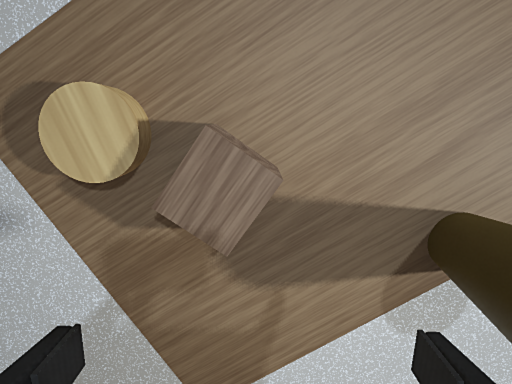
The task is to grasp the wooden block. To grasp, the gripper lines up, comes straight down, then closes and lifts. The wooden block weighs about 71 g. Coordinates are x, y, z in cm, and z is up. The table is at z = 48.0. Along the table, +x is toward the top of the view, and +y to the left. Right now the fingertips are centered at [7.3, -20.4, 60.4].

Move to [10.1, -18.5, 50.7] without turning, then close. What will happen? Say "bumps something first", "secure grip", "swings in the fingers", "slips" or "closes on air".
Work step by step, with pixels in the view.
Open fingertips: [133, 184] and [304, 188]
Their height above the table: 2.7 cm
Way in: clear.
The fingers overlap it by 1.9 cm from their tips.
Width at the pads: 6.7 cm
Once gripped, the pads press on it about 20° from head-on.
Weight: about 71 g
Center of mass: [221, 185], 0.0 cm horizontally from the middle of where it's gripped
The pads can hold that.
Answer: secure grip

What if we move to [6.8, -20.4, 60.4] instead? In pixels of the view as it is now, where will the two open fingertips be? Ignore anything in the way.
[85, 358] and [411, 363]

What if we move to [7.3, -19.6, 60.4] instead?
[57, 344] and [387, 349]

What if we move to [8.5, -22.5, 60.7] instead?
[147, 314] and [496, 320]
